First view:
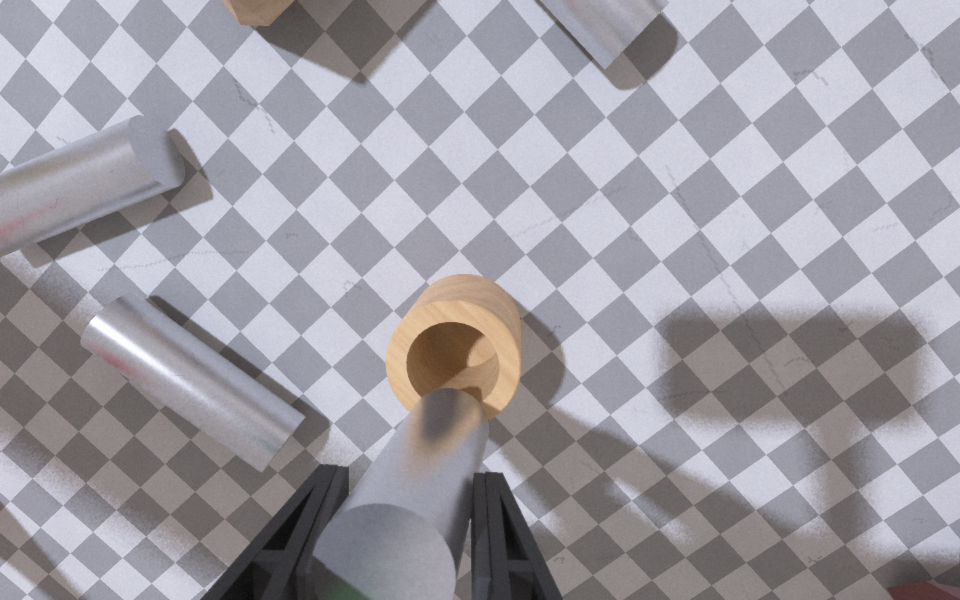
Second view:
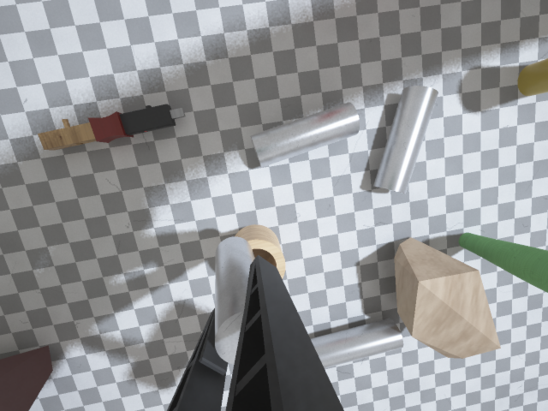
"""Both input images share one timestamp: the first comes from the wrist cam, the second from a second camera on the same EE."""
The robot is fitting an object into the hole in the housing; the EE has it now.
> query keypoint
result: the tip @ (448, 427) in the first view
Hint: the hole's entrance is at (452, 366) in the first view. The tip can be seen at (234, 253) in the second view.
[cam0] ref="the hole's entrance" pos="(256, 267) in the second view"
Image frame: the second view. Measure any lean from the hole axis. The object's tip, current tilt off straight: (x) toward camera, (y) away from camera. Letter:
x
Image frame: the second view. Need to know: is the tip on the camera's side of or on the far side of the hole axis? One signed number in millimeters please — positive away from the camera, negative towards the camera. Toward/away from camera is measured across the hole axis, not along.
-8.9
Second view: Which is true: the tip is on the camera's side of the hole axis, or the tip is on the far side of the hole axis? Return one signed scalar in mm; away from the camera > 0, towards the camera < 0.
-8.9
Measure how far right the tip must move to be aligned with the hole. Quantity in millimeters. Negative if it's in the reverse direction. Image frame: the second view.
13.6
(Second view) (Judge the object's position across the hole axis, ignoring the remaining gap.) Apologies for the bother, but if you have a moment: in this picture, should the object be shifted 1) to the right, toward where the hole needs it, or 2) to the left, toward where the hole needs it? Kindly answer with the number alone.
1
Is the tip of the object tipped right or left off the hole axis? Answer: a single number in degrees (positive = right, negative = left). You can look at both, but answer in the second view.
-8
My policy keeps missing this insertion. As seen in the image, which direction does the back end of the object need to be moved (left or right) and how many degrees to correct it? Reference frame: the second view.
Left, 8 degrees
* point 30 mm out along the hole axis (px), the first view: (435, 419)
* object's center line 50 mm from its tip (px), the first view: (406, 521)
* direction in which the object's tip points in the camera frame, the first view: [0.09, -0.09, 0.99]
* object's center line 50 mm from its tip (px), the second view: (242, 308)
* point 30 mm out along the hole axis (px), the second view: (258, 294)
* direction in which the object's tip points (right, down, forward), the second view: [-0.22, -0.24, 0.95]
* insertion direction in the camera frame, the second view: [-0.09, -0.18, 0.98]
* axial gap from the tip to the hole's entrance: 1.7 mm
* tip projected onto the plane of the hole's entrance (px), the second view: (234, 252)
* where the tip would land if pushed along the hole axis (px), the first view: (449, 424)
